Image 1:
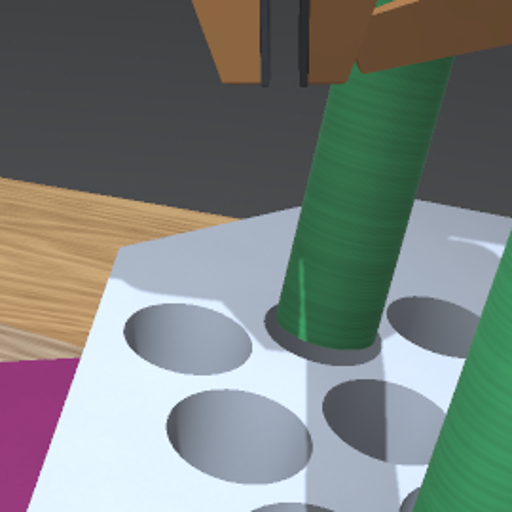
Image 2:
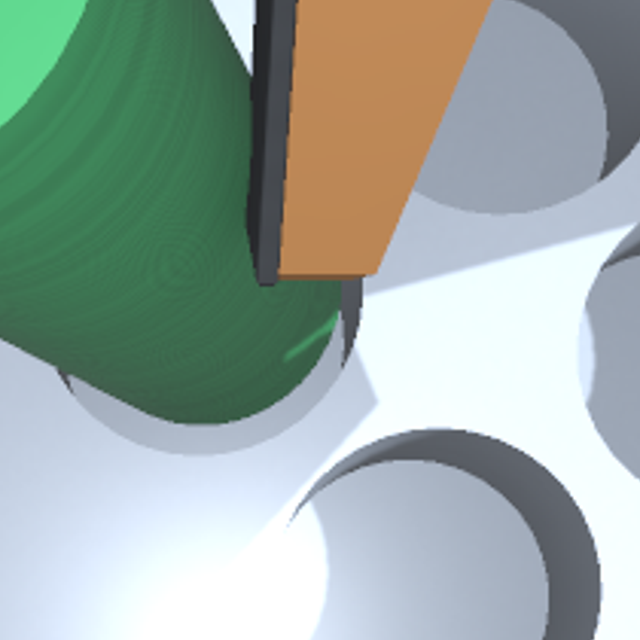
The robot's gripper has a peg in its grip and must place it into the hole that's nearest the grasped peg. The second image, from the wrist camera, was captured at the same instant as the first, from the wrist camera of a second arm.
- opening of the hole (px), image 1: (323, 331)
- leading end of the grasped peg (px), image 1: (325, 326)
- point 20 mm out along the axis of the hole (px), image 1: (345, 246)
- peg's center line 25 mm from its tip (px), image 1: (355, 212)
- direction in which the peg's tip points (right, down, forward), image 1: [-0.22, 0.92, 0.33]
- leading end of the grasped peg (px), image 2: (204, 287)
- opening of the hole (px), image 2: (199, 293)
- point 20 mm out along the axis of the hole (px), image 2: (196, 249)
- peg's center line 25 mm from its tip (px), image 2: (152, 237)
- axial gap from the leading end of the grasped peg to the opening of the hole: 1.5 mm
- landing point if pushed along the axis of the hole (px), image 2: (204, 290)
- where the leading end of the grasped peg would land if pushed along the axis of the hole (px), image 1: (324, 332)
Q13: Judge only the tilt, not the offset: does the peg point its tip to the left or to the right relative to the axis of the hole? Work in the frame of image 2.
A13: right
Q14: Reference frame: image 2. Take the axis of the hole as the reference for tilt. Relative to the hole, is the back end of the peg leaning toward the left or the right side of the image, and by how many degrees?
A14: Toward the left side, 7 degrees
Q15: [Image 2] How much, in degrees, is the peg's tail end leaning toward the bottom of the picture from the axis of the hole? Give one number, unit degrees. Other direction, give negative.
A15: +1
